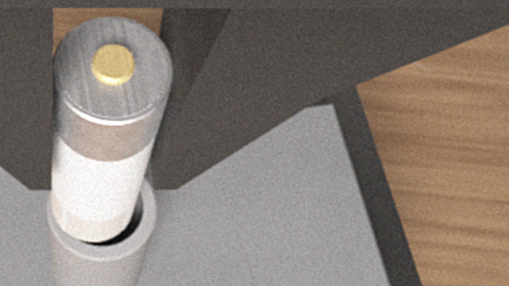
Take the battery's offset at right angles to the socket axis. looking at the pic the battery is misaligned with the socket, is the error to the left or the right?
to the left
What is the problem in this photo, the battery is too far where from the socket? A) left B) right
A
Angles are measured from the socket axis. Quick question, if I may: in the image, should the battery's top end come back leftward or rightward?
It should come back 2° leftward.
